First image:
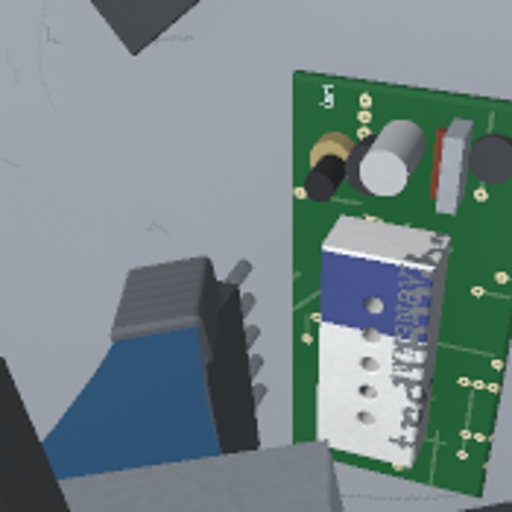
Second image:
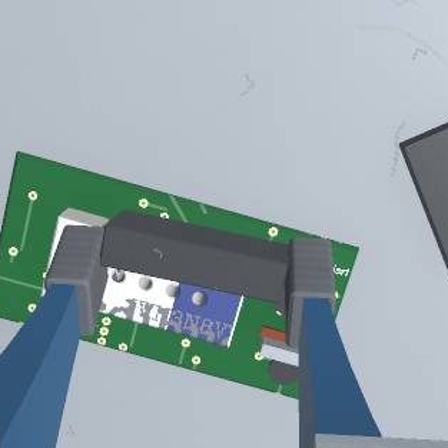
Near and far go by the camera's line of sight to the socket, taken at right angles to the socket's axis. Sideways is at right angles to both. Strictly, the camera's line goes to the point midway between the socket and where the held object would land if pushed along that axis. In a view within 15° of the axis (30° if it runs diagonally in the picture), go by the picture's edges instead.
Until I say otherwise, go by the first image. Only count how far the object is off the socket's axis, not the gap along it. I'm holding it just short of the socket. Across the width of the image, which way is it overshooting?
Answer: To the left.
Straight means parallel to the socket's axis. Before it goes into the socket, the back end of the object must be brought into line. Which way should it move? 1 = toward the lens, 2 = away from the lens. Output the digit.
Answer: 1
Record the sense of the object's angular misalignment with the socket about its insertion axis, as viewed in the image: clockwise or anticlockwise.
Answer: anticlockwise
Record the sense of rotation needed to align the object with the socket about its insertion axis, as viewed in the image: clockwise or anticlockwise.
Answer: clockwise
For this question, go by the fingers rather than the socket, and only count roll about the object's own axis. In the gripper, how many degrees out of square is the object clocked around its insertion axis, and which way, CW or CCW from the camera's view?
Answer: 8.6° CW
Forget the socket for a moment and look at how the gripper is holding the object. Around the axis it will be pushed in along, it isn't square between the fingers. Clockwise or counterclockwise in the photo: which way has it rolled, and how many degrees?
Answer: clockwise, 8.6 degrees
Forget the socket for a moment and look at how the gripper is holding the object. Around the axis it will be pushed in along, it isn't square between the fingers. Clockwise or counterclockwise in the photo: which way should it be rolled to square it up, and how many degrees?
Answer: counterclockwise, 8.6 degrees
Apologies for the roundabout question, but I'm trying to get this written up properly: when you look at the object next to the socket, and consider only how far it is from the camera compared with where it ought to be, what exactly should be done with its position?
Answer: Move it farther from the camera
